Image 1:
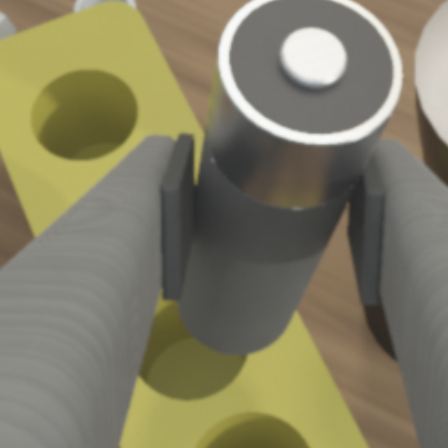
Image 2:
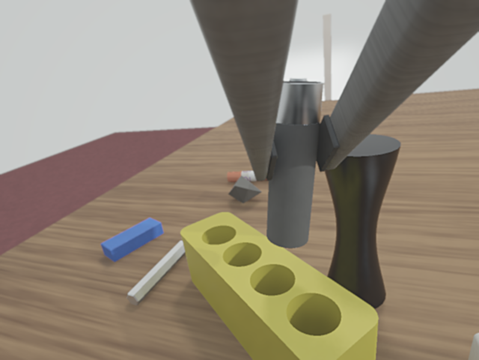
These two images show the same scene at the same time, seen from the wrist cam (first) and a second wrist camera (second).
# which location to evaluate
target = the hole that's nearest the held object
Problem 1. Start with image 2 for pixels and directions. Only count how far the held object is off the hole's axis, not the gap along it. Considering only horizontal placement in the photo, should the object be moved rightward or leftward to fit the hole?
It should be moved leftward.
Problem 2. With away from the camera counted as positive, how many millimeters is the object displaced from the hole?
1.4 mm
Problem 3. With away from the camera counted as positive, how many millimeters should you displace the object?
-1.4 mm
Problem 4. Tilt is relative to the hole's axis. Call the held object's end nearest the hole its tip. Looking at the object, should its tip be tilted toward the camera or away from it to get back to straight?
away
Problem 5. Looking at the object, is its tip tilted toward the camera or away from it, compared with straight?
toward
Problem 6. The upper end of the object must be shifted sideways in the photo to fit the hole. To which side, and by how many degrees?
Left, 7°
